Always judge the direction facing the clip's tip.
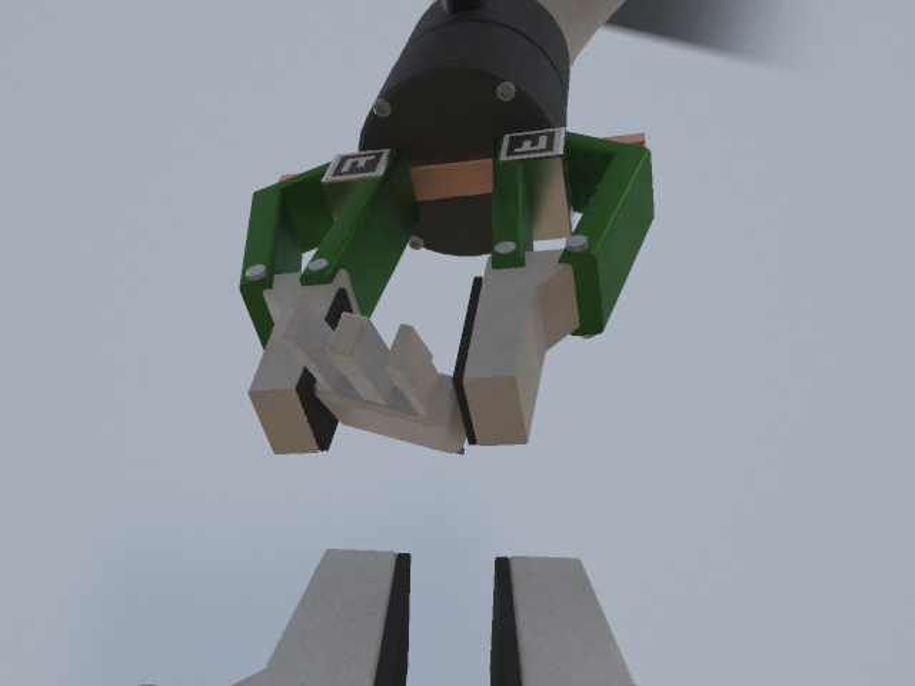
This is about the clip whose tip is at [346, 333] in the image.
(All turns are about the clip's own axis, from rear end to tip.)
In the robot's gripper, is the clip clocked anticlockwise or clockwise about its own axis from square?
Clockwise
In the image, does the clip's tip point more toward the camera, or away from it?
Toward
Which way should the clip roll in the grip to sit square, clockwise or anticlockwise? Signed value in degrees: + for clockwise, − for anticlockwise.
-17
